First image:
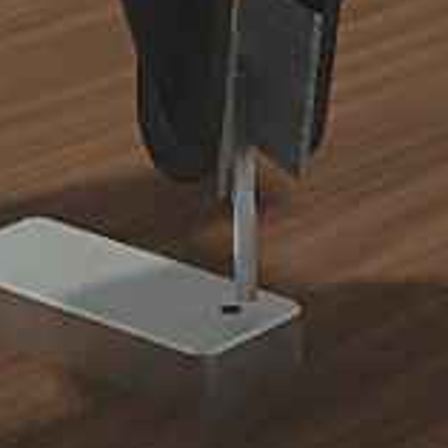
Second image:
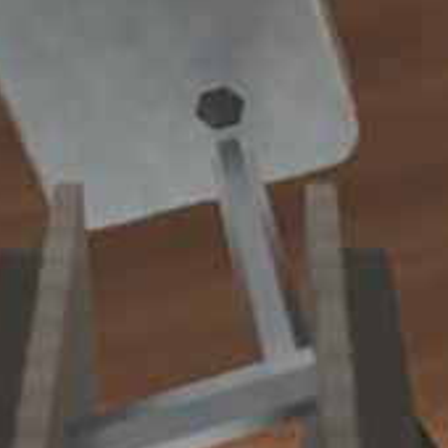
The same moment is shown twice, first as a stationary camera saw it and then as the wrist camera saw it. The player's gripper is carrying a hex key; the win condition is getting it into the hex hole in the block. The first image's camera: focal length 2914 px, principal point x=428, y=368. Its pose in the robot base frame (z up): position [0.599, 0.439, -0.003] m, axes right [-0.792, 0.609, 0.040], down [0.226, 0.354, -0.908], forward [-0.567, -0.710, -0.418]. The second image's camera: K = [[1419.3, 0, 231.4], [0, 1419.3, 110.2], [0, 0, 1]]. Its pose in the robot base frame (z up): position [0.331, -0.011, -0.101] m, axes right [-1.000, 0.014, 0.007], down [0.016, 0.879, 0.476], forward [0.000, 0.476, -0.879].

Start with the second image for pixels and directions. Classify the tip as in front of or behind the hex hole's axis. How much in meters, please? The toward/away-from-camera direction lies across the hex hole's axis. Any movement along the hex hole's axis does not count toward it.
Behind, 0.003 m
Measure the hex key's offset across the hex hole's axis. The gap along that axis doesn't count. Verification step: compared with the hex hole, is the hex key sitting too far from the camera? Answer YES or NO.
YES
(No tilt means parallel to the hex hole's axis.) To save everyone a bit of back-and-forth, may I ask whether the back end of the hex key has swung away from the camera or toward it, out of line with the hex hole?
Toward
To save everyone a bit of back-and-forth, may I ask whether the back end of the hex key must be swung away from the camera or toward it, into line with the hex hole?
Away
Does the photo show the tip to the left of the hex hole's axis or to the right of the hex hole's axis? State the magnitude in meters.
Right, 0.001 m
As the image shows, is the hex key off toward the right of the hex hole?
Yes
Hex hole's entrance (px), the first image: x=231, y=309
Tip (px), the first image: x=246, y=301
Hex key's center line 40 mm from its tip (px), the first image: x=240, y=74
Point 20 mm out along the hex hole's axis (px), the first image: x=232, y=204
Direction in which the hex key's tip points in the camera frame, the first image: [0.01, 0.97, 0.23]
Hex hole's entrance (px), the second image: x=220, y=108
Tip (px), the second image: x=232, y=155
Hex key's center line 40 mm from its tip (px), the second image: x=288, y=376
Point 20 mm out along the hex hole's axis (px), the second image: x=220, y=235
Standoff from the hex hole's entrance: 0.003 m
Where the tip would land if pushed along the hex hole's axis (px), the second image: x=232, y=141
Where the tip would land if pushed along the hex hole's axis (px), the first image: x=246, y=314
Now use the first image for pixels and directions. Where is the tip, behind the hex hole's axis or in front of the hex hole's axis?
In front
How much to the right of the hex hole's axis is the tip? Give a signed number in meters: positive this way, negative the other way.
0.003
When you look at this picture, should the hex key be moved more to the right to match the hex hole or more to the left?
left
